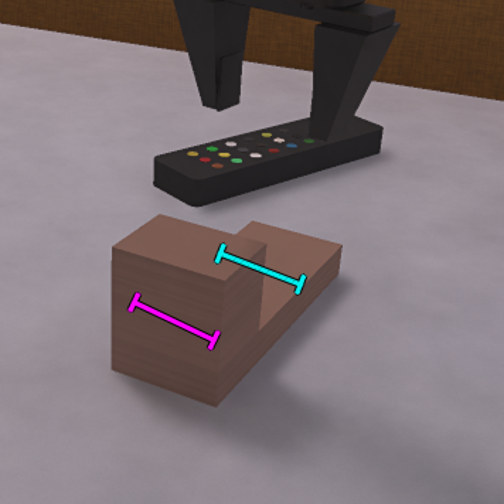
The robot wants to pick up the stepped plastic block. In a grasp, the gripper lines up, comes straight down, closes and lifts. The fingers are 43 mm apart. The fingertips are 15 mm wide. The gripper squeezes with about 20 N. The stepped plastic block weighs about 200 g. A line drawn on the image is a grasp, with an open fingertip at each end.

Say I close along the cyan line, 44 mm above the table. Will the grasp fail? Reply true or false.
true
